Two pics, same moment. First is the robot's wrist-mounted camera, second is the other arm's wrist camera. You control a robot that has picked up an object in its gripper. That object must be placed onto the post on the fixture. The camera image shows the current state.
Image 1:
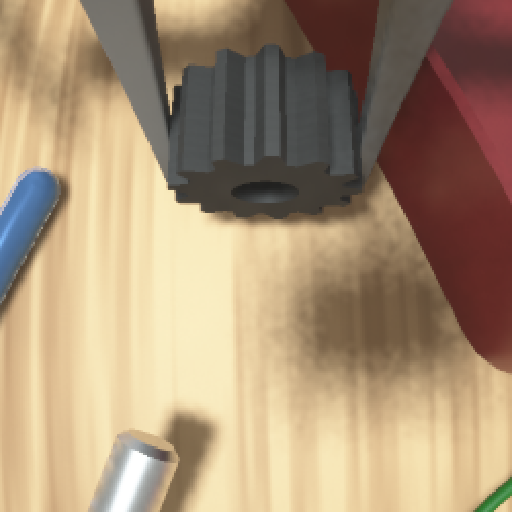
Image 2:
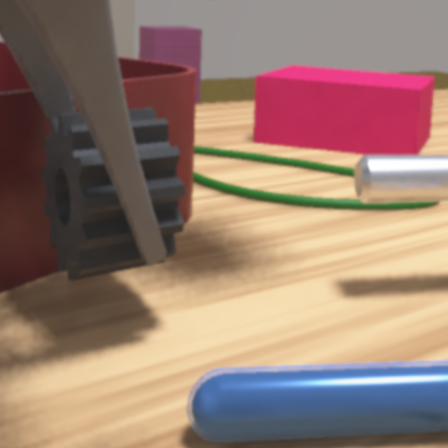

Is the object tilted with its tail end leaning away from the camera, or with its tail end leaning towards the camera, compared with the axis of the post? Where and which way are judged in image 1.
Away
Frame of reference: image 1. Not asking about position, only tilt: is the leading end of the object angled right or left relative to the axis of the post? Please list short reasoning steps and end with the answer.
Leading end at (265, 192)
20 mm back along its center line: (265, 101)
If it were straight, that would be at (301, 106)
The difference has a component of 35.4 px left
At about 4.89 px/mm, that's 35.4 / 4.89 = 7.2 mm
Its tail end leans asin(7.2 / 20) = 21° that way, so its leading end points right
Answer: Right
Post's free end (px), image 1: (151, 439)
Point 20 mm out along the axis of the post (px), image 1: (191, 340)
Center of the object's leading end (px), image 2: (154, 184)
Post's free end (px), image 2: (358, 179)
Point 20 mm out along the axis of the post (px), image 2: (282, 180)
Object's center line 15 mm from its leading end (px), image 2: (91, 192)
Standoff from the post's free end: 51.3 mm
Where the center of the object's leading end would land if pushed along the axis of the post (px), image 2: (356, 181)
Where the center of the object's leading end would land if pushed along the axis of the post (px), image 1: (163, 443)
